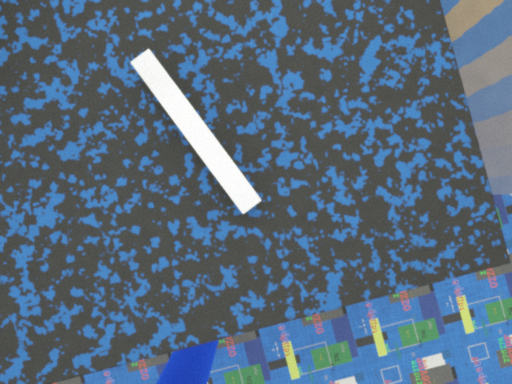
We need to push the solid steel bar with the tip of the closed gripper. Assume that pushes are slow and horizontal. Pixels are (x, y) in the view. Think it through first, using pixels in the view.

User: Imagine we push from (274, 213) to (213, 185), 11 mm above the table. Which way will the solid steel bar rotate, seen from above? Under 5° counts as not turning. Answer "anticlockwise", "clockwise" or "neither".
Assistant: Center of mass: (197, 133)
Looking along the push, its line passes 32 mm left of the center of mass.
Pushing on the left turns it clockwise.
Answer: clockwise
